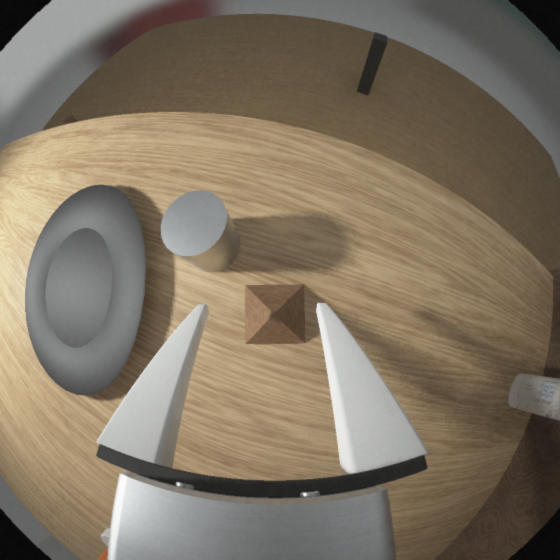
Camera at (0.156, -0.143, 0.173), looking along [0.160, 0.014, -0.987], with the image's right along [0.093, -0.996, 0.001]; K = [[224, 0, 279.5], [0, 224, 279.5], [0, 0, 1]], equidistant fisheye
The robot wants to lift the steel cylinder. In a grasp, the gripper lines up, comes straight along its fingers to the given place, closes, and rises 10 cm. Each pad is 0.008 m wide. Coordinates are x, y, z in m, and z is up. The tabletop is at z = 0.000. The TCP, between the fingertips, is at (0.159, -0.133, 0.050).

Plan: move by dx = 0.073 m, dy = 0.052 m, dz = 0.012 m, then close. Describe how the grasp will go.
The fingers miss it, and close on air.

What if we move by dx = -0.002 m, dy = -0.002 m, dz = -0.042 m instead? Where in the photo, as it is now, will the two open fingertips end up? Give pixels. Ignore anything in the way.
(227, 313) and (309, 312)

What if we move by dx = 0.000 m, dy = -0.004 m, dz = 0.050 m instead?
(174, 303) and (351, 301)

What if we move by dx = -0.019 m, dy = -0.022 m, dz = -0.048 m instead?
(253, 338) and (332, 336)
